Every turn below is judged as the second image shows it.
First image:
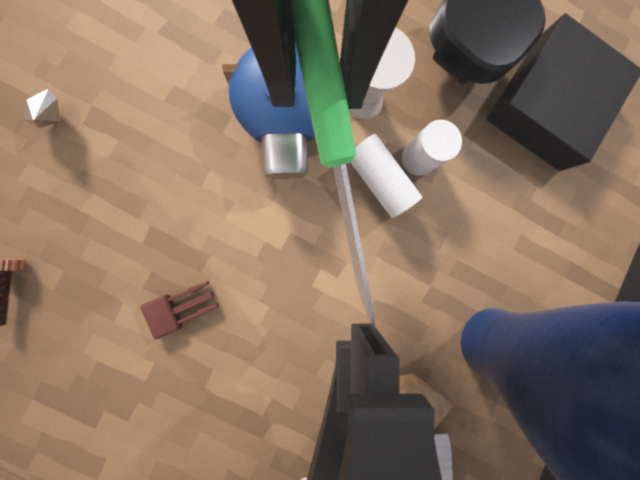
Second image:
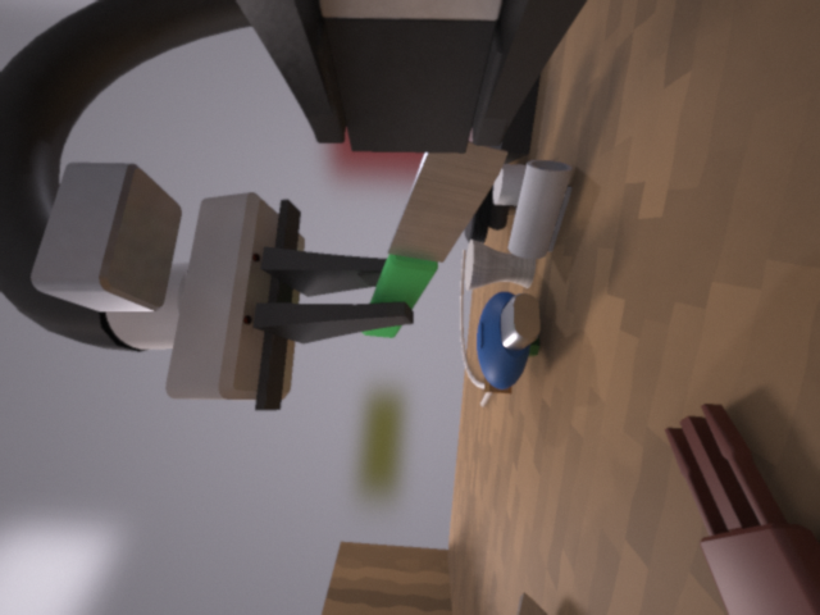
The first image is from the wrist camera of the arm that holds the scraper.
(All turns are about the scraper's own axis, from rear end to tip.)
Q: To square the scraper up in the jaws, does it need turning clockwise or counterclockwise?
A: Counterclockwise
